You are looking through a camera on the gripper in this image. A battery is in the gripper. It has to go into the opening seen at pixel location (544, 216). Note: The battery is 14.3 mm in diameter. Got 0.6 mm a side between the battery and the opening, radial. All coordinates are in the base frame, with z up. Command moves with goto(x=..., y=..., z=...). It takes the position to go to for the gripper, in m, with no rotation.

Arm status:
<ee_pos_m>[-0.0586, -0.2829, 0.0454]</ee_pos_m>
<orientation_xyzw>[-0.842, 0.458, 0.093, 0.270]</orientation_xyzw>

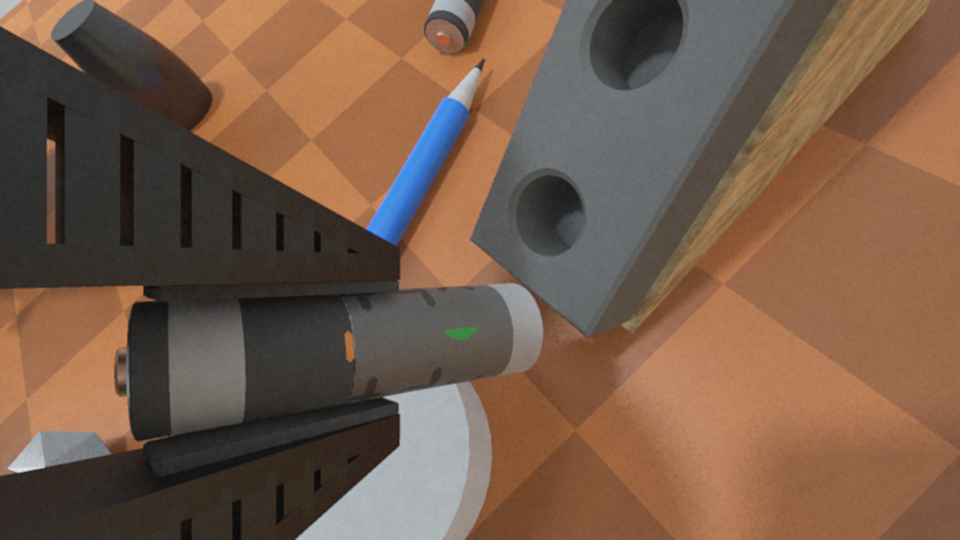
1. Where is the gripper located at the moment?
[-0.0586, -0.2829, 0.0454]
